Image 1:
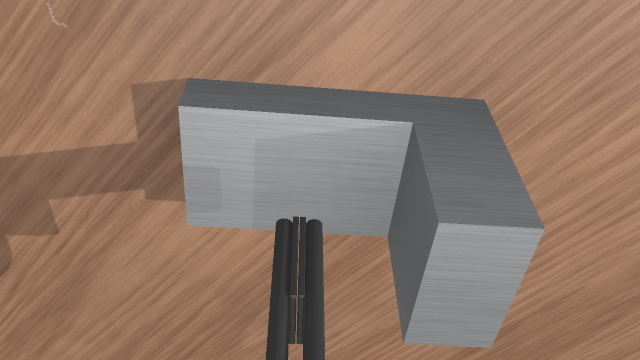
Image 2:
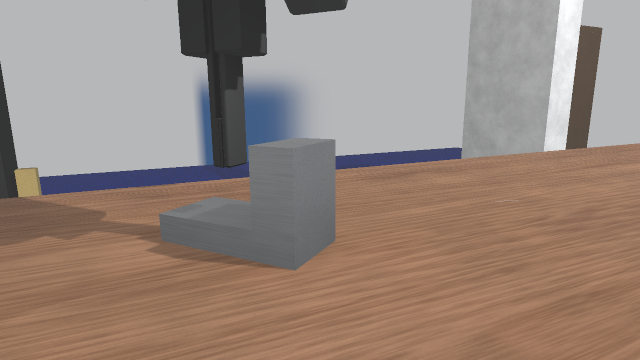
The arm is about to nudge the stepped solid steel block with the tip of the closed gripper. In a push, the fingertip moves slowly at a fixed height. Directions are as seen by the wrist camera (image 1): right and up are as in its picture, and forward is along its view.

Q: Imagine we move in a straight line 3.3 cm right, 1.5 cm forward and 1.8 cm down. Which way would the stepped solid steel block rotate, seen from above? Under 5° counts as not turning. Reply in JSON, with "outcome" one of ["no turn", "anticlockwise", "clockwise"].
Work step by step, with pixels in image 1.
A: The push goes from (298, 240) to (437, 307).
In image 1, it goes mostly right.
The center of mass is at (378, 190). Projected to the push's height, it's at (385, 245).
The push's line passes below the center of mass.
Pushing right, below the center of mass, turns it counterclockwise.
Answer: {"outcome": "anticlockwise"}

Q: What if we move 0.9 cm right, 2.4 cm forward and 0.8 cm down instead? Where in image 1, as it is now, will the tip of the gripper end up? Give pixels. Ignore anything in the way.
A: (337, 260)

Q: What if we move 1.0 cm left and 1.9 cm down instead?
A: (253, 328)

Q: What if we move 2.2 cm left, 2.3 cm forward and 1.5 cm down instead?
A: (219, 287)

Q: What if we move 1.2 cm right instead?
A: (355, 240)
